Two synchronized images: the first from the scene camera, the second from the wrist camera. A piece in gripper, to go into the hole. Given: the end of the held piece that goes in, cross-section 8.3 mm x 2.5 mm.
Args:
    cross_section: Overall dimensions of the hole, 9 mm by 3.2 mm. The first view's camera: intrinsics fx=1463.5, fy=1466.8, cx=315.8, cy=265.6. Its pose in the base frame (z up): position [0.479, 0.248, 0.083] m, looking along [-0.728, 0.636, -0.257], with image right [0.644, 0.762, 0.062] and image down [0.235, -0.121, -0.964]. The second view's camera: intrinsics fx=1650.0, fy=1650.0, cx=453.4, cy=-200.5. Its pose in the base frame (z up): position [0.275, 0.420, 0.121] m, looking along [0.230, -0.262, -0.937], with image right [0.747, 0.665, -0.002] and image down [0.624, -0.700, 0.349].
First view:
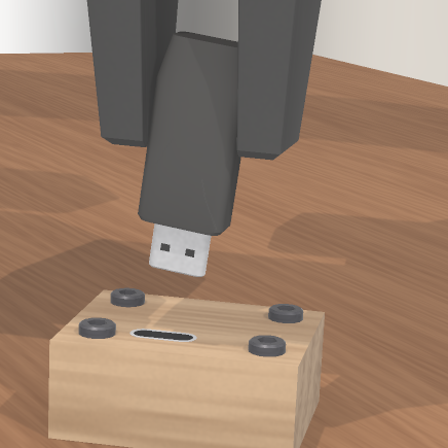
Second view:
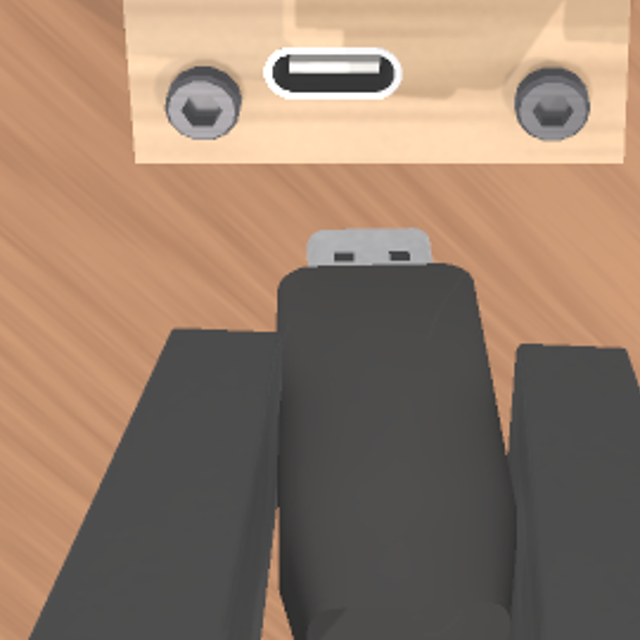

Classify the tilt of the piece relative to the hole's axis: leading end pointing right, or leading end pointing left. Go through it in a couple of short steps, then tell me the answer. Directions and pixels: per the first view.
Leading end at (176, 270)
30 mm back along its center line: (207, 62)
If it were straight, that would be at (184, 59)
The difference has a component of 23.0 px right
At about 7.33 px/mm, that's 23.0 / 7.33 = 3.1 mm
Its back end leans asin(3.1 / 30) = 6° that way, so its leading end points left
=> Left
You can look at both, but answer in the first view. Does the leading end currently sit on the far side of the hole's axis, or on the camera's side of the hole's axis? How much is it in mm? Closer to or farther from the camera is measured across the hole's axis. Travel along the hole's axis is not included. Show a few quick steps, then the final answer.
The first view: leading end at (176, 270), hole at (163, 335)
The second view: leading end at (368, 242), hole at (333, 73)
Let g be the gap along the axis, d the offset away from the first view's camera, and s the offset to the right in the first view
s ≈ 1.6 mm
In the first view it looks 9.3 mm out along the axis: 0.95 g + 0.31 d = 9.3
In the second view it looks 10.9 mm out along the axis: 0.5 g - 0.81 d - 0.32 s = 10.9
Solving: g = 12.0 mm, d = -6.7 mm
=> Camera's side, 6.7 mm
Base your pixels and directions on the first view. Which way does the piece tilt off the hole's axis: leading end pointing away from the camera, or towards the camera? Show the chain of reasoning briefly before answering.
If it were straight, the piece would be seen about 75° from end-on
It's seen about 73° from end-on
Its back end leans 75 - 73 = 2° towards the camera, so its leading end points away from the camera
=> Away
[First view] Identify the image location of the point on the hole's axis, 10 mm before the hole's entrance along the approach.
(165, 270)
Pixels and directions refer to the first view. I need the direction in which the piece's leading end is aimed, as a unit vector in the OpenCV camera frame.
[-0.17, 0.95, 0.28]
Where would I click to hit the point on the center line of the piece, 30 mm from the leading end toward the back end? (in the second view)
(403, 597)
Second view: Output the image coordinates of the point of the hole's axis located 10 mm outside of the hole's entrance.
(322, 147)
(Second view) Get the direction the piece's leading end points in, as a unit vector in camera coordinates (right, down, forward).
[-0.11, -0.35, 0.93]
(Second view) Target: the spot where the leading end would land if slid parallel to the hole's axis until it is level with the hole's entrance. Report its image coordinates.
(376, 146)
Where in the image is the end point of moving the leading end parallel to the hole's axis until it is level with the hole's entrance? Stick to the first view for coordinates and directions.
(173, 350)
